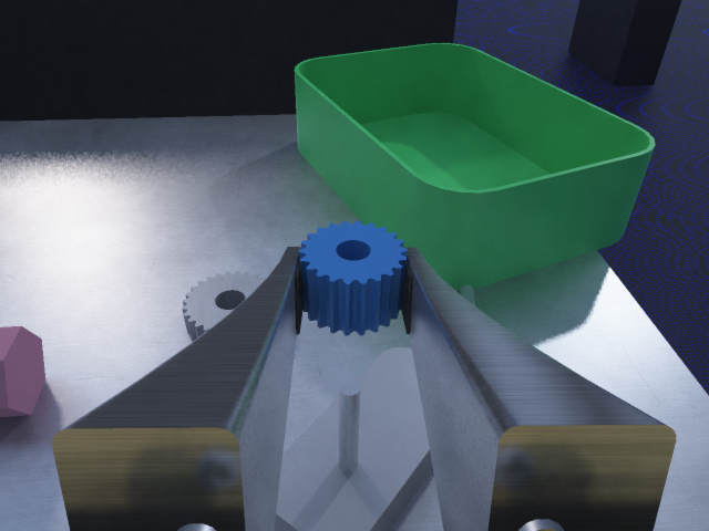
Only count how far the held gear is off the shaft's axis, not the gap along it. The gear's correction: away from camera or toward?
Toward the camera.
